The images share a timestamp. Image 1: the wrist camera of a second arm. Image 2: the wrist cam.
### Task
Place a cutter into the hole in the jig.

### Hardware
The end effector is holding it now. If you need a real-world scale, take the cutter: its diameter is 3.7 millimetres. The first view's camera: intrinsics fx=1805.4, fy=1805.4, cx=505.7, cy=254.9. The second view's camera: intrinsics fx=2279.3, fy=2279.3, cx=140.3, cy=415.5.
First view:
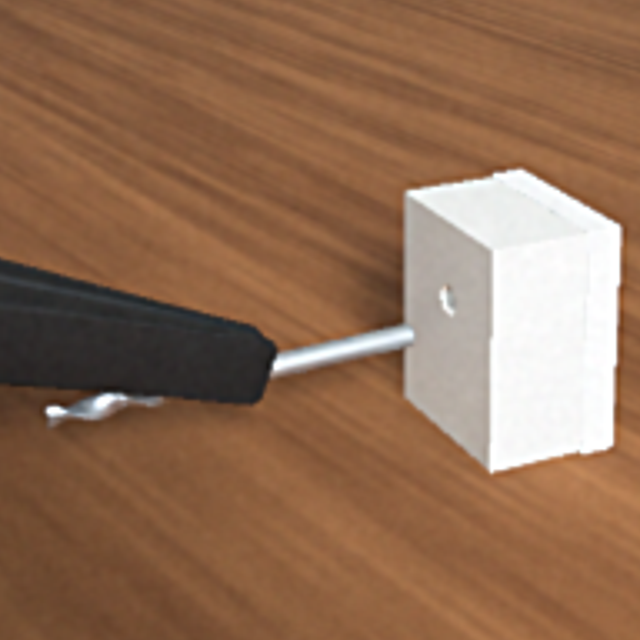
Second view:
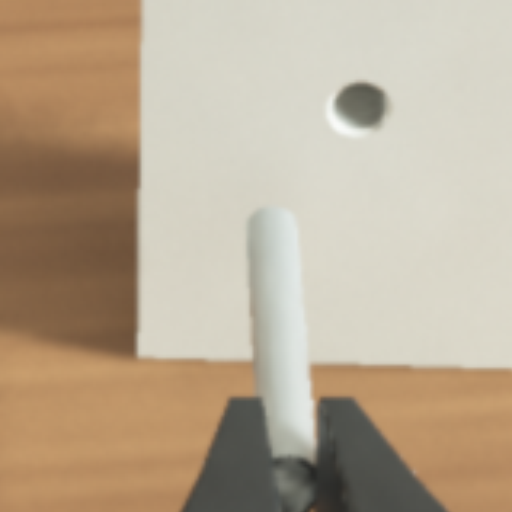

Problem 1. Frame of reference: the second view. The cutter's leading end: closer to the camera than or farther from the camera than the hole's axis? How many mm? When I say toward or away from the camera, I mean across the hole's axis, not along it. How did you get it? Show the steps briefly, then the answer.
The second view: leading end at (270, 223), hole at (359, 109)
The first view: leading end at (410, 334), hole at (448, 299)
Let g be the gap along the axis, d the offset away from the second view's camera, and s the offset to the right in the second view
s ≈ -6.7 mm
In the second view it looks 7.8 mm out along the axis: 0.55 g + 0.83 d + 0.03 s = 7.8
In the first view it looks 7.1 mm out along the axis: 0.9 g + 0.14 d - 0.4 s = 7.1
Solving: g = 3.8 mm, d = 7.1 mm
So: 7.1 mm farther
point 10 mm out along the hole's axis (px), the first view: (391, 310)
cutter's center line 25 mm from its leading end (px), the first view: (268, 367)
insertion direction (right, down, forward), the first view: [0.87, -0.16, 0.46]
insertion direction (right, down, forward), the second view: [0.04, -0.66, 0.75]
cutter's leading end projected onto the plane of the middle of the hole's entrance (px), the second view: (270, 193)
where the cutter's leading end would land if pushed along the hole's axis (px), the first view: (431, 330)
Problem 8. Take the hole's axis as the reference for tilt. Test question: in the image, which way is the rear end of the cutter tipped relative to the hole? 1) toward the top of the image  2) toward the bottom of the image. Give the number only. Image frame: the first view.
2
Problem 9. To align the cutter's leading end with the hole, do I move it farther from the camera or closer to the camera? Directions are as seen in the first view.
closer
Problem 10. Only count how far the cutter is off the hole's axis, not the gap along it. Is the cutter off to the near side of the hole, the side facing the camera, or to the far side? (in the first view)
far
